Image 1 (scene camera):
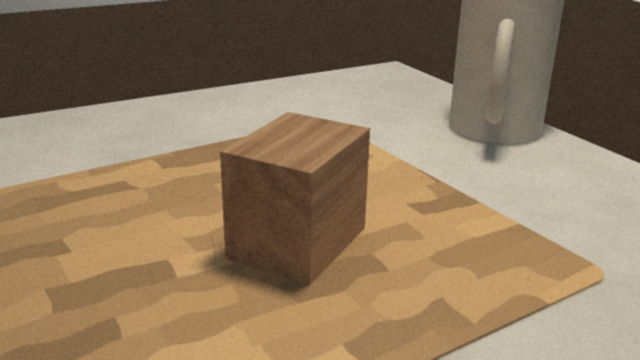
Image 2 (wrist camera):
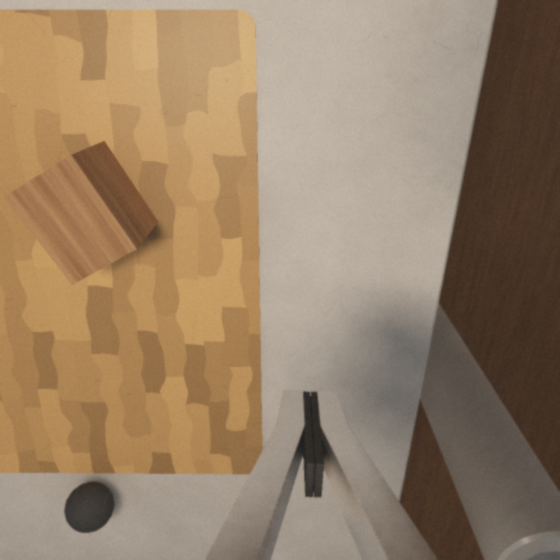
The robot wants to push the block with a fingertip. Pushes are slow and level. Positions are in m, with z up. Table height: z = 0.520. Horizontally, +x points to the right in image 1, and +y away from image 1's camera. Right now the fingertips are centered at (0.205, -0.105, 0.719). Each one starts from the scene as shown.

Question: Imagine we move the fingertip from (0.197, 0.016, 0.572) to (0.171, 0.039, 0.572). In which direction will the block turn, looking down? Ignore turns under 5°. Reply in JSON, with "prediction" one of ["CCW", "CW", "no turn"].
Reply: {"prediction": "CCW"}

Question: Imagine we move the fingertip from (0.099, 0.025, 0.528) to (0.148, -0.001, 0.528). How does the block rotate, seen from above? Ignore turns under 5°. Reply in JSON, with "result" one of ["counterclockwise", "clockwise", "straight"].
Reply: {"result": "counterclockwise"}

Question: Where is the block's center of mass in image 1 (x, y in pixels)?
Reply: (298, 192)

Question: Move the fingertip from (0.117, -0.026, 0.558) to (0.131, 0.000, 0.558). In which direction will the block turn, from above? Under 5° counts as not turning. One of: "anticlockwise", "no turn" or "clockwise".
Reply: clockwise

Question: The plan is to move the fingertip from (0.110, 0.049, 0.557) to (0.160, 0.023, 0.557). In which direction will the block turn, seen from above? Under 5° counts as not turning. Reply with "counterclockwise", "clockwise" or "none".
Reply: clockwise

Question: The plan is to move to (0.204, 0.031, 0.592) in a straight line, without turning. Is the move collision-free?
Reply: Yes.

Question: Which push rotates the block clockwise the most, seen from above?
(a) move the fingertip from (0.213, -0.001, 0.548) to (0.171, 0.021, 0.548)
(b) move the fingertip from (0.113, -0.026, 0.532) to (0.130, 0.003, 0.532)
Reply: (b)

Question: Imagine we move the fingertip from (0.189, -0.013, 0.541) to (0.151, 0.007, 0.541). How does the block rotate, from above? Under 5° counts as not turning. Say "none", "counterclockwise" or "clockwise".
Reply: clockwise

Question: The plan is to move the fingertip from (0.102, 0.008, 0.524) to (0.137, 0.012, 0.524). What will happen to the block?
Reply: It slides, and turns counterclockwise by about 20° (seen from above).

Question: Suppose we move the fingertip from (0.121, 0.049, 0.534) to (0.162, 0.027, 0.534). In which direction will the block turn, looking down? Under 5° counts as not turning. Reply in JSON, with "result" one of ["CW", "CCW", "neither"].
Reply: {"result": "CW"}

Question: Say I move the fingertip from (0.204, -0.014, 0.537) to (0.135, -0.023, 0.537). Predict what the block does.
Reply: It slides, and turns clockwise by about 40° (seen from above).

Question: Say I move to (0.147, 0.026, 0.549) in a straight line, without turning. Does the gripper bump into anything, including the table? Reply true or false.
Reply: true
